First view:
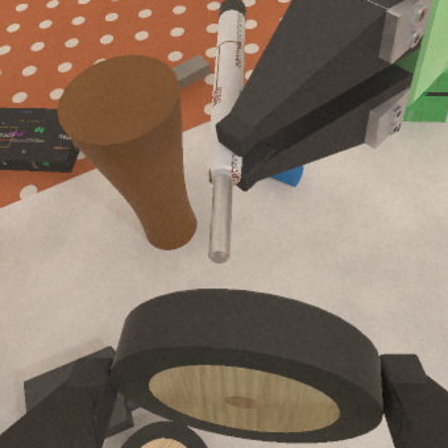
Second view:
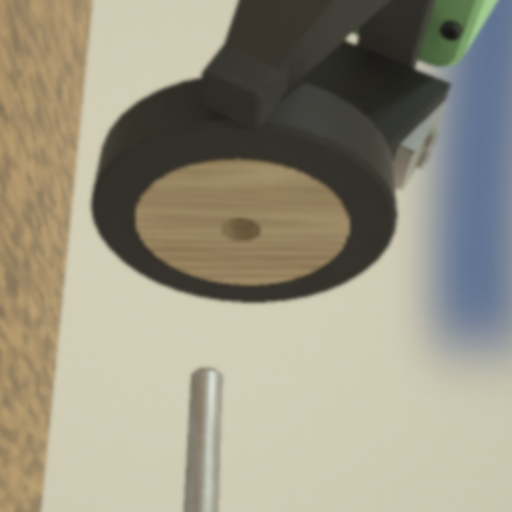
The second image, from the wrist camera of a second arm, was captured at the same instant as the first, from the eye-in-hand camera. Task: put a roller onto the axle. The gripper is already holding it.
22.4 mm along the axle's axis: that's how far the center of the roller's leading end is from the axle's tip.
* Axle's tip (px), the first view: (219, 259)
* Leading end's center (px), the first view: (248, 348)
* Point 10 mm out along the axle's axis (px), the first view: (216, 299)
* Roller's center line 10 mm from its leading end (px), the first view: (242, 401)
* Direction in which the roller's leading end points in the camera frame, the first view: [0.14, -0.72, 0.68]
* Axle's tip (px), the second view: (206, 371)
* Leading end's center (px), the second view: (240, 229)
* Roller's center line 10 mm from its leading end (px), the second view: (243, 183)
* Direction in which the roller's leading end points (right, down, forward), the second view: [-0.09, 0.82, -0.56]
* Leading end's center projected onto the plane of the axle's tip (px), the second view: (237, 356)
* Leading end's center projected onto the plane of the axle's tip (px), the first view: (249, 249)
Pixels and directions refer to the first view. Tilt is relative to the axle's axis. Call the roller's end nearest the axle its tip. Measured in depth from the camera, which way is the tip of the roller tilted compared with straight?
Away from the camera
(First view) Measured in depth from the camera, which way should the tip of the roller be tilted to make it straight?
Toward the camera
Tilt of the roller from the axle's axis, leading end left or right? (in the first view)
Right
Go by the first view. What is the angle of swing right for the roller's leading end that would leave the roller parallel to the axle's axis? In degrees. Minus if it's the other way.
-6
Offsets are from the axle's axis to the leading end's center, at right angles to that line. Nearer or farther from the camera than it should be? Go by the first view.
nearer
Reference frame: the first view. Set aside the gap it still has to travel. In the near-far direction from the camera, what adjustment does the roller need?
Move it farther from the camera.
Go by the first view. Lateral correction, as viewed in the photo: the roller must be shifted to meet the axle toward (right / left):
Left
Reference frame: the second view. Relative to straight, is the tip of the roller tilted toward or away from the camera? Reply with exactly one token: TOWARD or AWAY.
TOWARD
